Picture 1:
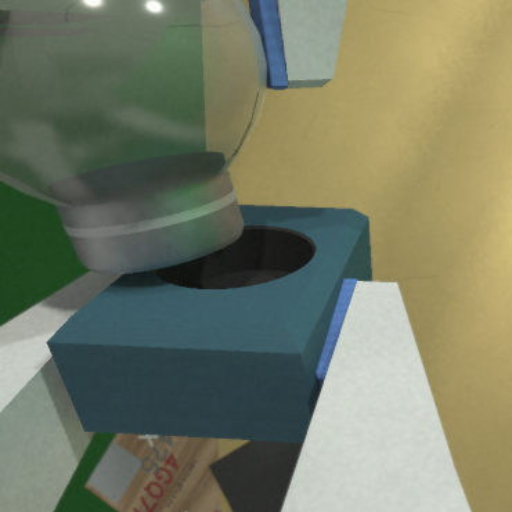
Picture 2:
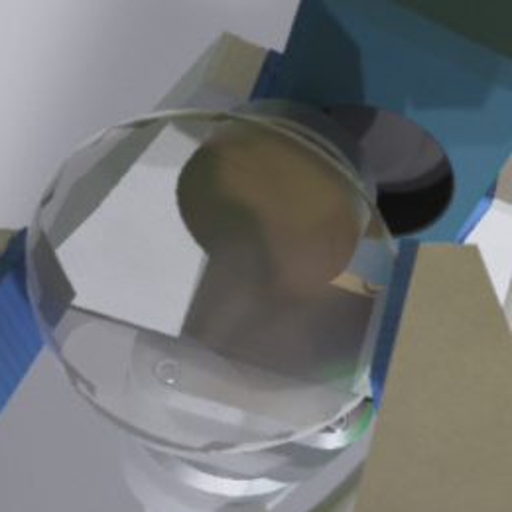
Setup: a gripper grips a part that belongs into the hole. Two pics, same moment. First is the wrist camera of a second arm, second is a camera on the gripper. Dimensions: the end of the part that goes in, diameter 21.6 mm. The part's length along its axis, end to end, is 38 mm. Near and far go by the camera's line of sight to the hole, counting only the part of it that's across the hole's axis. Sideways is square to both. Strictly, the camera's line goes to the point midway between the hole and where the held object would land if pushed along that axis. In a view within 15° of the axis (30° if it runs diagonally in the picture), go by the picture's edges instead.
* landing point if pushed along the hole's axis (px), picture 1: (171,257)
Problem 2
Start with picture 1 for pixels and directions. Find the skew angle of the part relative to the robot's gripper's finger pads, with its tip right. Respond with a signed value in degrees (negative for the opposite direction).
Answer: +5
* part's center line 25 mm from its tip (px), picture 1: (96,49)
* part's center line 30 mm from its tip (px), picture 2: (196,334)
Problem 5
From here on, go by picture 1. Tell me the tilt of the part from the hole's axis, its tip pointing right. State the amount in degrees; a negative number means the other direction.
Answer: +5
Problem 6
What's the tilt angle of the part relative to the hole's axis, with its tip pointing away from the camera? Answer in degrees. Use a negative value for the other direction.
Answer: -7
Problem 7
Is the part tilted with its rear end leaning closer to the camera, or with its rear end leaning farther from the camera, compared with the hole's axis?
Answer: farther
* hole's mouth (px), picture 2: (368,177)
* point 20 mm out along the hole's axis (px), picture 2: (340,292)
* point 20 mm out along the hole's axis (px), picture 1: (208,107)
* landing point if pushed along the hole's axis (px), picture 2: (299,163)
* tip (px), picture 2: (296,172)
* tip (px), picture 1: (168,246)
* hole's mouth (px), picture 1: (236,253)
